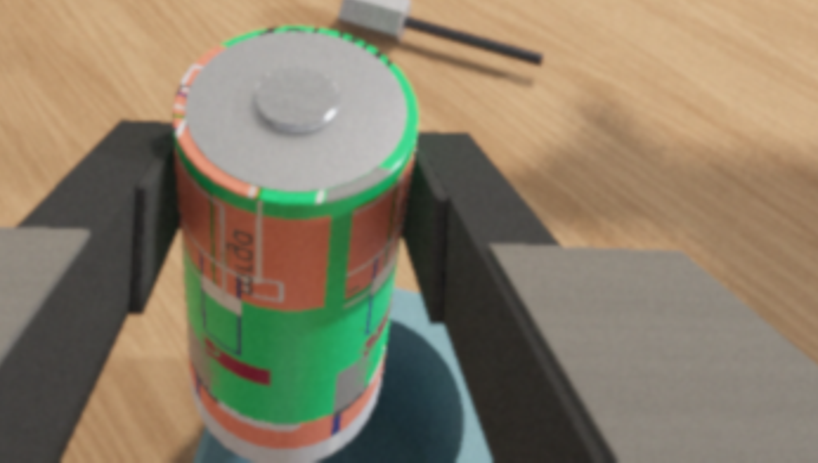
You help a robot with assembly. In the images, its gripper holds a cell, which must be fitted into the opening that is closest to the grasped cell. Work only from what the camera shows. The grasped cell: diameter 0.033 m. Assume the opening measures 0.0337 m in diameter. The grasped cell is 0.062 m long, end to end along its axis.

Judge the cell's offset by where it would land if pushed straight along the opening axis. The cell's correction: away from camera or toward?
Toward the camera.

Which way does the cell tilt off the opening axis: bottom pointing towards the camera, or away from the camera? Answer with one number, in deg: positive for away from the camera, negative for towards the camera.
0.1

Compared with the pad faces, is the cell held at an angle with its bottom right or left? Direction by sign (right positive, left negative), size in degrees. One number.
0.1

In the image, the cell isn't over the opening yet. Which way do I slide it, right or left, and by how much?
Right, 15.2 mm

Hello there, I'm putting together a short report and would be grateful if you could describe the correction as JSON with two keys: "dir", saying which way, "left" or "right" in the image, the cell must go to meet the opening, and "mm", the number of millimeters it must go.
{"dir": "right", "mm": 15.2}

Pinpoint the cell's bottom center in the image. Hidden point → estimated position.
[285, 361]

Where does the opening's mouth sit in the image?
[368, 404]

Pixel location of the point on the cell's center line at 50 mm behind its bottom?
[294, 158]

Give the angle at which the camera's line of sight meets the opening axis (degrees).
28.2°

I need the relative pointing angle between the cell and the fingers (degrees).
57.8°

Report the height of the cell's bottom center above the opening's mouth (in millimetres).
8.4 mm

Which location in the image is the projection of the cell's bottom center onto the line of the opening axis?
[372, 378]

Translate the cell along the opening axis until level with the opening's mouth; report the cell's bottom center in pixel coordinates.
[284, 388]
